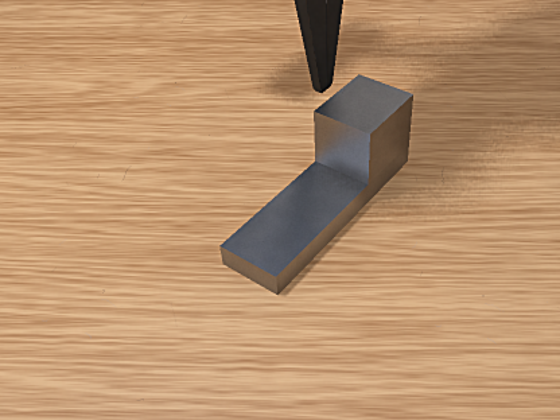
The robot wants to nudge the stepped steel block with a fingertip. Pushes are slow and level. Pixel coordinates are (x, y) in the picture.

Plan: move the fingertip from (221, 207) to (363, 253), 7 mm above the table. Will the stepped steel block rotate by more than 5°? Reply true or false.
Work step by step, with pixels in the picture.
In the picture, it goes mostly right.
The center of mass is at (341, 165). Projected to the push's height, it's at (341, 178).
The push's line passes below the center of mass.
Pushing right, below the center of mass, turns it counterclockwise.
Answer: true
